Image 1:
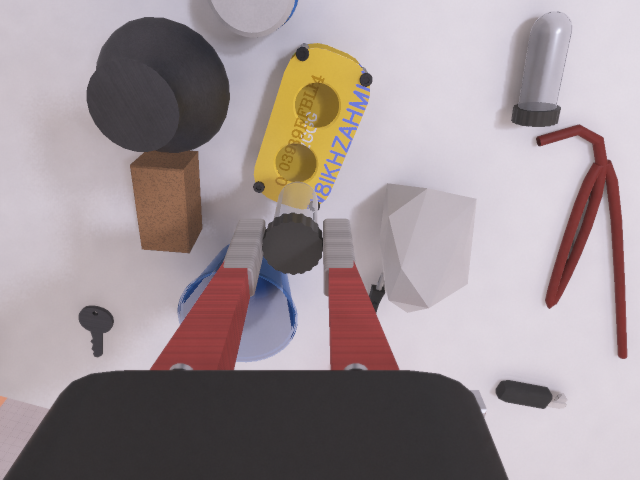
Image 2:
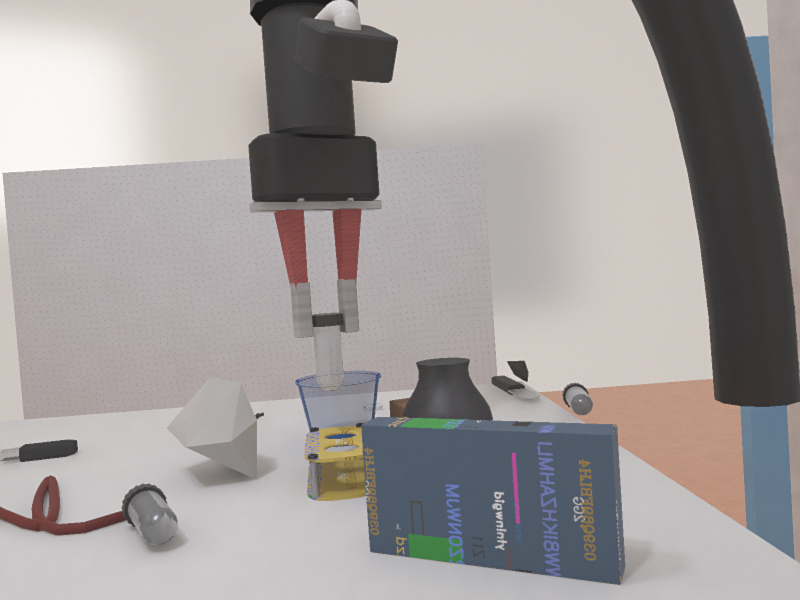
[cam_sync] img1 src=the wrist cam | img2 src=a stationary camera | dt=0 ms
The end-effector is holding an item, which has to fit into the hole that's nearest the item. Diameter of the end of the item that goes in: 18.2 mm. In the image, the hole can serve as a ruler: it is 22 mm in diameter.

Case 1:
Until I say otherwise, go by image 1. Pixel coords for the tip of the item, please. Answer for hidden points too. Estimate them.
(298, 193)
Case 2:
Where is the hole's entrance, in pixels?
(295, 164)
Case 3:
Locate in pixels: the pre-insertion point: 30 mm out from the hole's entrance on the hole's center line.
(292, 186)
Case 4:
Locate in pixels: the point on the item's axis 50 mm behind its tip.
(292, 246)
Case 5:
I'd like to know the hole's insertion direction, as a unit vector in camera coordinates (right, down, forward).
[0.00, -0.50, 0.86]
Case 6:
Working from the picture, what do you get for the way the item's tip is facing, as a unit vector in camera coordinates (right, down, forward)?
[0.00, -0.49, 0.87]
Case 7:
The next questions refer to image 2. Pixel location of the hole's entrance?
(340, 434)
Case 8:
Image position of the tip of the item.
(331, 390)
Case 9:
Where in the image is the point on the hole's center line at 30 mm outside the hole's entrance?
(337, 390)
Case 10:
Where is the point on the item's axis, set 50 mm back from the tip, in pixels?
(325, 316)
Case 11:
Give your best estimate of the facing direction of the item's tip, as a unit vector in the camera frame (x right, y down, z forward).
[0.07, 1.00, 0.05]
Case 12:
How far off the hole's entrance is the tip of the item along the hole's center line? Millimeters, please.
29.7 mm
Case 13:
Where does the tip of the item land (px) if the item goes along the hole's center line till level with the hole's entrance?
(334, 434)
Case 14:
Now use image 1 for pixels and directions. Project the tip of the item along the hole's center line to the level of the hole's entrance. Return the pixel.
(301, 171)
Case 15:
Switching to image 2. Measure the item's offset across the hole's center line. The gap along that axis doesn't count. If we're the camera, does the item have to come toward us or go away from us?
toward us
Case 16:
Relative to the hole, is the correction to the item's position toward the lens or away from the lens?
Toward the lens
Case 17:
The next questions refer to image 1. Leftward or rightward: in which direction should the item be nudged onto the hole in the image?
Leftward
